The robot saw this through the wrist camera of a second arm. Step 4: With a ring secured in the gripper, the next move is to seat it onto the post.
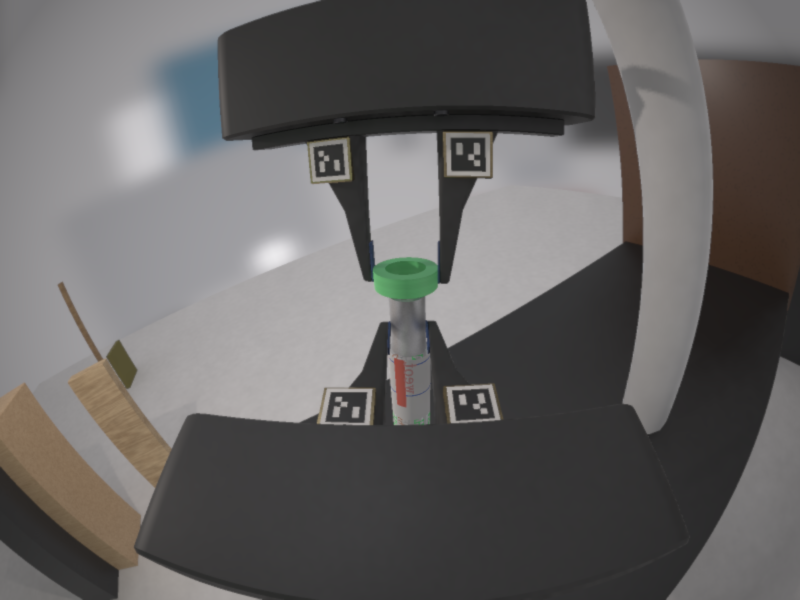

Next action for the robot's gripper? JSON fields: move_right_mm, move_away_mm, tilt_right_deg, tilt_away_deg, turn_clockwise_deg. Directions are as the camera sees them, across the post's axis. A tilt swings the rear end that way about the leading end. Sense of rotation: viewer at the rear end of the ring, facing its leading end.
{"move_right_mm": 0.1, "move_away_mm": 0.1, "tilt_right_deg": 0, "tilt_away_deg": 0, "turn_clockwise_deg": 0}

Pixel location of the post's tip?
[406, 293]

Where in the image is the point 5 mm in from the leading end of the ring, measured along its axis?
[405, 274]

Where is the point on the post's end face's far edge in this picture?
[406, 286]

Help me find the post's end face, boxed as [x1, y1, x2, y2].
[388, 286, 425, 301]

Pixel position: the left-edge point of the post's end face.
[388, 294]

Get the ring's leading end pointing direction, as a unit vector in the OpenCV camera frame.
[0.05, 0.90, 0.43]

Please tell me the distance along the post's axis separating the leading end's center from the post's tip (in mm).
3.8

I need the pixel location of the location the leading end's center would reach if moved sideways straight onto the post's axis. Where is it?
[406, 285]

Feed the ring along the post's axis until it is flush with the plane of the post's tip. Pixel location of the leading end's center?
[406, 294]
